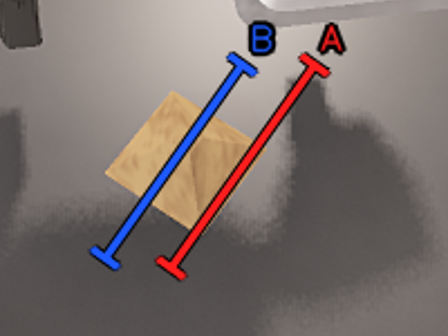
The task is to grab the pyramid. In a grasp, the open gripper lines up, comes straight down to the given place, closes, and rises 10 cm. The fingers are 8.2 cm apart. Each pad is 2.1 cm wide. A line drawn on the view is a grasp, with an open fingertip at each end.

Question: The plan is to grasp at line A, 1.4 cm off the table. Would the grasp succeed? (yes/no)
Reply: no
